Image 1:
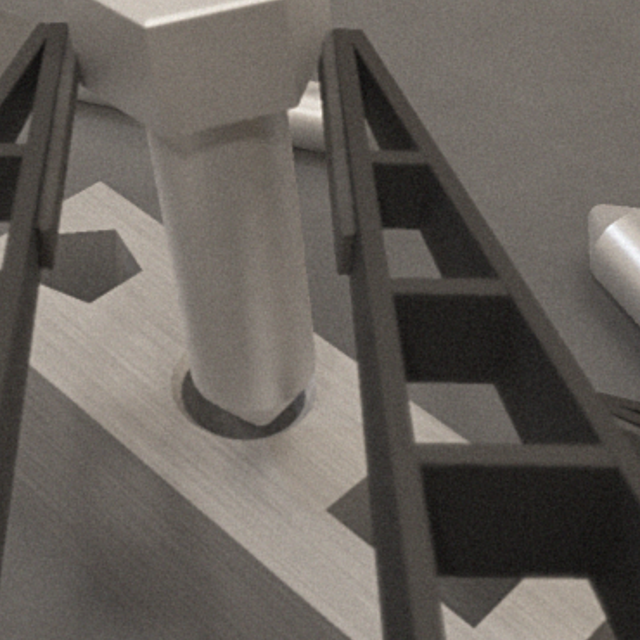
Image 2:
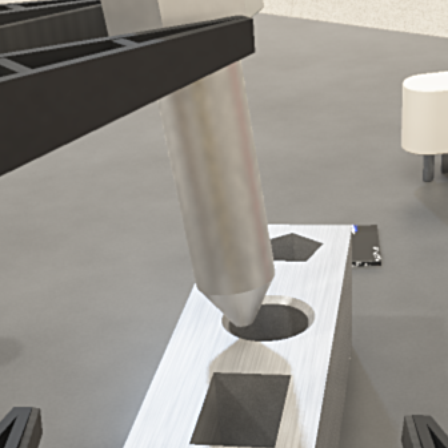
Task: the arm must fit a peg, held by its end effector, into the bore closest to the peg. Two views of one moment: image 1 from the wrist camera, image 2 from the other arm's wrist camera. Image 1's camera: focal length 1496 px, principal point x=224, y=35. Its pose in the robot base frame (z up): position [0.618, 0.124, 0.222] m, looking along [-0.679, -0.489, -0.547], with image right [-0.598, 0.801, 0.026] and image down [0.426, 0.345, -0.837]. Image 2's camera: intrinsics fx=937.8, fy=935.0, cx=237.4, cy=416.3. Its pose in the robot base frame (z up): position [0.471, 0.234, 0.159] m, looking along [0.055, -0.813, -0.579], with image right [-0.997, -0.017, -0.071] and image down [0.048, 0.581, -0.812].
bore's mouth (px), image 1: x=243, y=384
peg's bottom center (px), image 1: x=260, y=413
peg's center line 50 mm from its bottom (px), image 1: x=224, y=168
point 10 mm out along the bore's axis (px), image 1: x=245, y=339
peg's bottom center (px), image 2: x=243, y=322
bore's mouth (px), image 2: x=268, y=317
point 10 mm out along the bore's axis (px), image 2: x=266, y=281
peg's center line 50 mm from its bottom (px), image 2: x=205, y=115
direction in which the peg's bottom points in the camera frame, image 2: [0.17, 0.86, 0.49]
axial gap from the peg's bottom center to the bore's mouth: 3.2 mm
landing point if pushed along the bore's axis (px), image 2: x=244, y=333
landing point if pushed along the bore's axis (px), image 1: x=260, y=427
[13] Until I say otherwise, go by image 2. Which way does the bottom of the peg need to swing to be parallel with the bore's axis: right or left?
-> left
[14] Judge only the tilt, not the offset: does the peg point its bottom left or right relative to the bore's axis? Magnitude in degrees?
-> right, 6°
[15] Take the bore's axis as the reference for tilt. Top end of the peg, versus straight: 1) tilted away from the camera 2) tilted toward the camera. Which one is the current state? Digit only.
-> 1
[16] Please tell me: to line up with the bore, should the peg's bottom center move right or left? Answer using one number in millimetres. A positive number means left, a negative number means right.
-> -6.1
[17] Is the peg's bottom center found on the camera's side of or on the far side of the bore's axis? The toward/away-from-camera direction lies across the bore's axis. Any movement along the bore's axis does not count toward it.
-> camera's side
